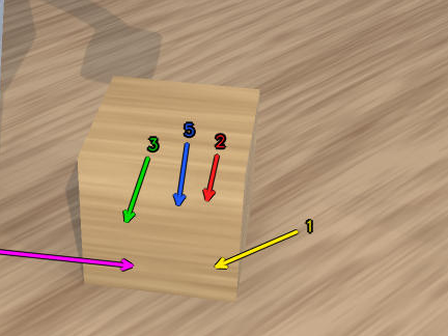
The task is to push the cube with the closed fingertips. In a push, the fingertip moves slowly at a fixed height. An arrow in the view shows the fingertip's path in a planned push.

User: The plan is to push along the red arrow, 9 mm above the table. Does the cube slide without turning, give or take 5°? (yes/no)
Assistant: no
